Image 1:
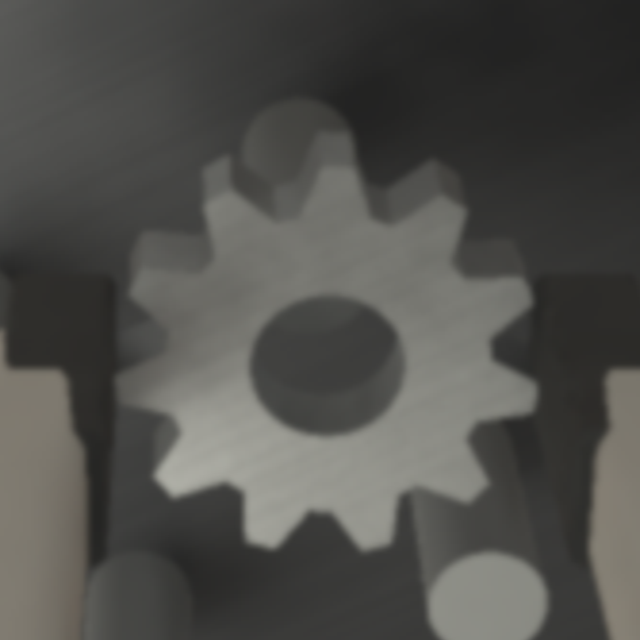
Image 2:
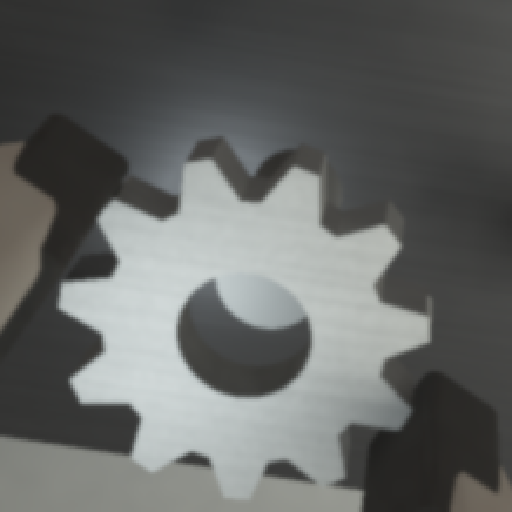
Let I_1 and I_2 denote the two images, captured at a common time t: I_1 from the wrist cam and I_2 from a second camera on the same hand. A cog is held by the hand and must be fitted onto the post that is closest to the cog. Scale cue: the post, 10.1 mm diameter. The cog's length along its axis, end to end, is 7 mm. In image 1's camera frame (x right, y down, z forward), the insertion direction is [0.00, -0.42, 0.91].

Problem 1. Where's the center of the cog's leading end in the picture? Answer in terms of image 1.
[323, 326]
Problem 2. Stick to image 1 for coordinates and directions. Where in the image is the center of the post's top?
[310, 276]
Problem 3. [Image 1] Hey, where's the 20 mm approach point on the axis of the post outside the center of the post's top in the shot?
[320, 387]
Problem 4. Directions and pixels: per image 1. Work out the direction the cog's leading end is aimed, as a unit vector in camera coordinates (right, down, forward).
[0.00, -0.42, 0.91]
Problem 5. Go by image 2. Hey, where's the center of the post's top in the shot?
[269, 279]
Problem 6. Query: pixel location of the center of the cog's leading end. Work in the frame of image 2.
[254, 306]
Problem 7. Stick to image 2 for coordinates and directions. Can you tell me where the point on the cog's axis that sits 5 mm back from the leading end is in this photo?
[247, 327]
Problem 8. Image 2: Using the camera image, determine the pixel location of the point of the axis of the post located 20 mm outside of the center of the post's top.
[242, 363]
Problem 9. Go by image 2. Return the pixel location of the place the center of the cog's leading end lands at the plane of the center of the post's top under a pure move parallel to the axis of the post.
[265, 273]
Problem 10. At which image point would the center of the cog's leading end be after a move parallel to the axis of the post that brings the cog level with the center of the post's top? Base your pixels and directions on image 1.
[318, 280]
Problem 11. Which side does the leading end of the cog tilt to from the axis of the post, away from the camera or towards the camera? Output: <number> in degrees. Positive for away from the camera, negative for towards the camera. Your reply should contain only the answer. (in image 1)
0
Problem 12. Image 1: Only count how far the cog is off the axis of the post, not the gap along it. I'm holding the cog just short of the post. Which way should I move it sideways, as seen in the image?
Left.
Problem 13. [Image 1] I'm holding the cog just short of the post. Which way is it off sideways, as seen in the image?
Right.
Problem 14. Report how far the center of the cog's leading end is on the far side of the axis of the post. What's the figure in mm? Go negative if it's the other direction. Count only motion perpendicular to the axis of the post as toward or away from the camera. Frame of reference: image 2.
-0.5
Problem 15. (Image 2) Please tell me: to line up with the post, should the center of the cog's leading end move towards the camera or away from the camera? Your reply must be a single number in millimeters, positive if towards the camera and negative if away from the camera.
-0.5
